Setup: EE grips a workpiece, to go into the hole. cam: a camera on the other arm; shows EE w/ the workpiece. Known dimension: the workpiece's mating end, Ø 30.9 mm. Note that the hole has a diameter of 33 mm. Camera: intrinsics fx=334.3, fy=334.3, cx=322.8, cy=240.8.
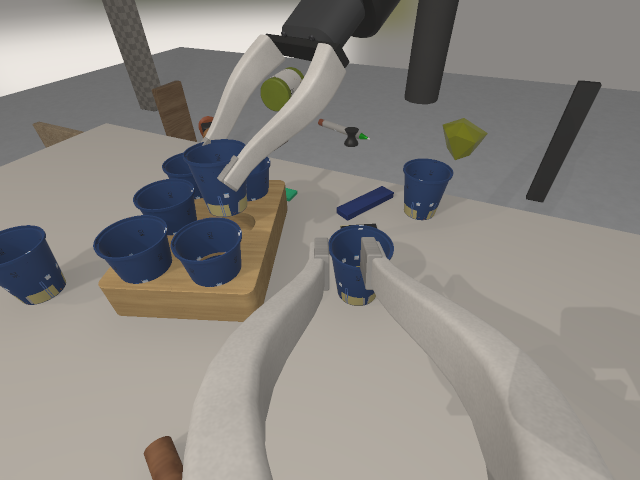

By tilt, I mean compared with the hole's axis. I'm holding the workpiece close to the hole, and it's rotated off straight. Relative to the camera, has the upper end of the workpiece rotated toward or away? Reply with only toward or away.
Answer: away
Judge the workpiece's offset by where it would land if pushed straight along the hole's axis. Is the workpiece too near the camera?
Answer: No
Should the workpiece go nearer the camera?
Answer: Yes
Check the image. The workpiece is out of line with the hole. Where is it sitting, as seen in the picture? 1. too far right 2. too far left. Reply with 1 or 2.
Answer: 2
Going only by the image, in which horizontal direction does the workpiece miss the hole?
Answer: Leftward
